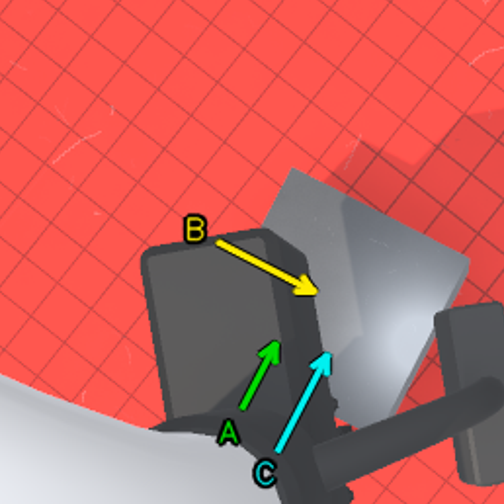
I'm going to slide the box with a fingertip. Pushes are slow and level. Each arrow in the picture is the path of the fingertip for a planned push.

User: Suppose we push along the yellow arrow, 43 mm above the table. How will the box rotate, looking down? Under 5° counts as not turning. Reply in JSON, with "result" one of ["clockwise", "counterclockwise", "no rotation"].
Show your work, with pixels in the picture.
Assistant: The push goes from (218, 242) to (313, 291).
In the picture, it goes mostly right.
The center of mass is at (342, 306).
The push's line passes through the center of mass.
Pushing right, through the center of mass, slides it with almost no turn.
Answer: {"result": "no rotation"}
